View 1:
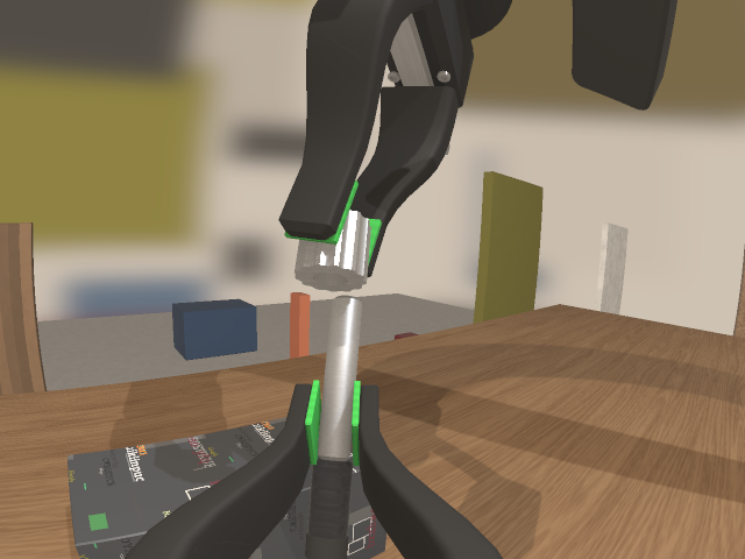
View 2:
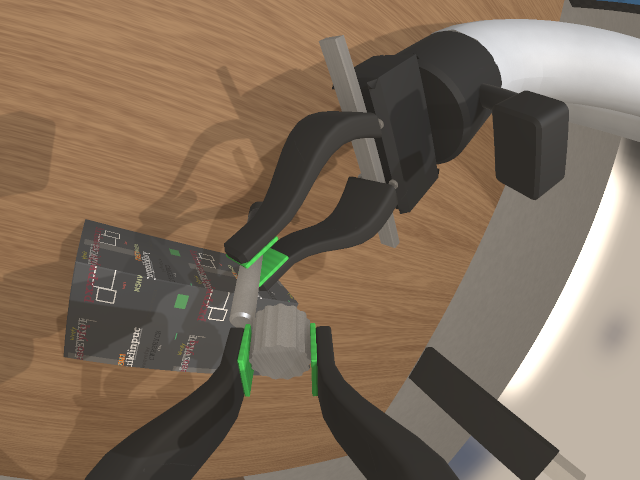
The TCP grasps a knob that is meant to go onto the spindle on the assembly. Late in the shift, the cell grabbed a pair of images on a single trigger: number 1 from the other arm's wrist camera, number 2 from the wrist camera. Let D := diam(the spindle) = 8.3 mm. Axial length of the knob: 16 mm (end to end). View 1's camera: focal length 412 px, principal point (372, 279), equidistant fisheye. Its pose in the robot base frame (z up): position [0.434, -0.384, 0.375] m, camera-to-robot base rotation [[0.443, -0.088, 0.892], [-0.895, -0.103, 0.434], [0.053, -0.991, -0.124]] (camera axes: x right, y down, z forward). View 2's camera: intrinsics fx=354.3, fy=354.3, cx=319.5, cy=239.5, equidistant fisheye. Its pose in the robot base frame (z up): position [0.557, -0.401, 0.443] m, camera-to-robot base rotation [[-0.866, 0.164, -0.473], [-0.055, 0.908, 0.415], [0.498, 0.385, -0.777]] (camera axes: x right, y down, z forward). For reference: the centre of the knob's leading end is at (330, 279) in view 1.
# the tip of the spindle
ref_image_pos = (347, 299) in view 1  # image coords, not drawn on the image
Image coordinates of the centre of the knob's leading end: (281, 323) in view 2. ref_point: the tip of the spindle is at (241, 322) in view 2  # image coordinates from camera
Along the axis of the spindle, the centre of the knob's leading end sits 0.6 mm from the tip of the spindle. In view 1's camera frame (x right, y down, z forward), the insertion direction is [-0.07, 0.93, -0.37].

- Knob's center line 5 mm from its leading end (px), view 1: (332, 260)
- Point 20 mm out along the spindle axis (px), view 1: (353, 234)
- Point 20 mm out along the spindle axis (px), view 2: (234, 374)
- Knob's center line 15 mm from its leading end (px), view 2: (280, 361)
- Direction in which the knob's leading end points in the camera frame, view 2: [-0.04, -0.59, 0.81]
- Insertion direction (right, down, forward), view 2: [-0.04, -0.59, 0.81]
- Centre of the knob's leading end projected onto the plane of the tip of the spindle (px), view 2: (281, 321)
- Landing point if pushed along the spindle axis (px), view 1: (329, 281)
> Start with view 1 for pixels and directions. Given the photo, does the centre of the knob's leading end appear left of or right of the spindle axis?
Left
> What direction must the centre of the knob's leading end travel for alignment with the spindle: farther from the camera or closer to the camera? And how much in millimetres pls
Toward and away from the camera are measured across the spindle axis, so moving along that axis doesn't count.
Farther, 12.1 mm
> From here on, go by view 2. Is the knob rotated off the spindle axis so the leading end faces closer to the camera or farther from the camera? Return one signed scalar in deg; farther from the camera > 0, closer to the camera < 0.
0
